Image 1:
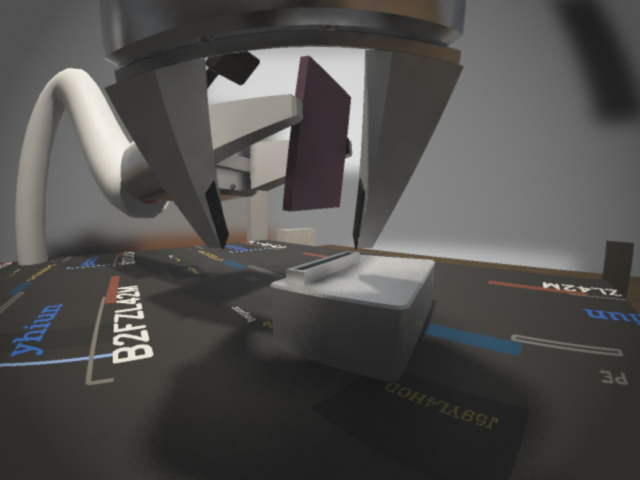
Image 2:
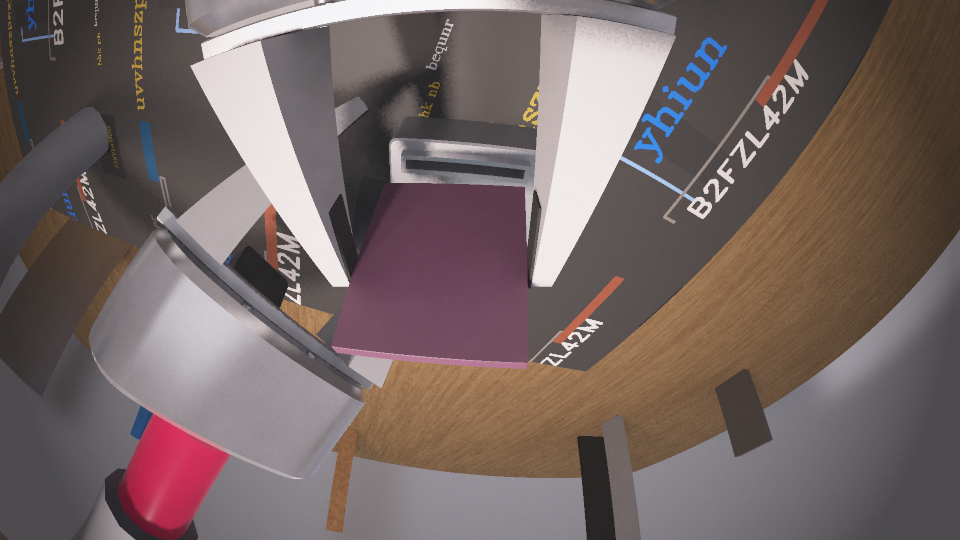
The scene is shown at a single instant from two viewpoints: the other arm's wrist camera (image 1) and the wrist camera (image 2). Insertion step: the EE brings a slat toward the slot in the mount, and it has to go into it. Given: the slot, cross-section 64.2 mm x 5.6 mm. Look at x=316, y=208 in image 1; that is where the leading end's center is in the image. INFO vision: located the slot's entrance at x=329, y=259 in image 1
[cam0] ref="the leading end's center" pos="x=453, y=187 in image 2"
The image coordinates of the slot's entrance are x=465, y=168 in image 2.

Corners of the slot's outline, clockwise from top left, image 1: x=293, y=269, x=347, y=252, x=354, y=252, x=302, y=270
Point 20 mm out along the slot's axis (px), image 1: x=329, y=226
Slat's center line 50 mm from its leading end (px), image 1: x=325, y=125
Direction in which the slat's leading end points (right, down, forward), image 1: [-0.11, 0.97, 0.20]
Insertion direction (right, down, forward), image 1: [0.01, 1.00, 0.09]
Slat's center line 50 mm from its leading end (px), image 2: x=437, y=279
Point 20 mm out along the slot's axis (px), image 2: x=463, y=188
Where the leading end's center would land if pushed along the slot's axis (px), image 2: x=457, y=157
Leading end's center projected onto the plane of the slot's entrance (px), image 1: x=316, y=259
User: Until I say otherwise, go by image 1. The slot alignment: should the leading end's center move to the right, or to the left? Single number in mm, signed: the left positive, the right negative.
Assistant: -7.8
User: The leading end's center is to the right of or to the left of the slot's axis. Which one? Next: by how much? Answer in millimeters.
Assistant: Left, 7.8 mm
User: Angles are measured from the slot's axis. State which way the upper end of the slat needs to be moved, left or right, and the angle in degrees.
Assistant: Left, 7 degrees
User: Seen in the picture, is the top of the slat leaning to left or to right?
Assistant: right
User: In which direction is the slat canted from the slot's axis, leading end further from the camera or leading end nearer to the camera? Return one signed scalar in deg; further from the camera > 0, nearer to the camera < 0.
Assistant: 7
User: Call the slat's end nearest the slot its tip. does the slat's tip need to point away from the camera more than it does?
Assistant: no
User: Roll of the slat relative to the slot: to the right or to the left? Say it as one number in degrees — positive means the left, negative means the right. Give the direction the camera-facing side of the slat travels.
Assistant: -6
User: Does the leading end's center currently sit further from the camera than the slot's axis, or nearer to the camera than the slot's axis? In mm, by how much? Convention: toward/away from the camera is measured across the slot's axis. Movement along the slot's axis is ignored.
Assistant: Nearer, 0.5 mm
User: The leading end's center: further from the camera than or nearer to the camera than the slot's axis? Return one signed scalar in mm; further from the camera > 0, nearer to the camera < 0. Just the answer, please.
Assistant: -0.5
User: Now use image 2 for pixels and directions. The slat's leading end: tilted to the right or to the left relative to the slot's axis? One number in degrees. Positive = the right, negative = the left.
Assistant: 2
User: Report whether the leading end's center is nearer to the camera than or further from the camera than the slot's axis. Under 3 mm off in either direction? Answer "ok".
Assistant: Nearer
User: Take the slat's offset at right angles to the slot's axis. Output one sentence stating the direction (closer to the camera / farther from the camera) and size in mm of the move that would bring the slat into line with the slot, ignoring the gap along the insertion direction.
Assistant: Move it 6.3 mm farther from the camera.
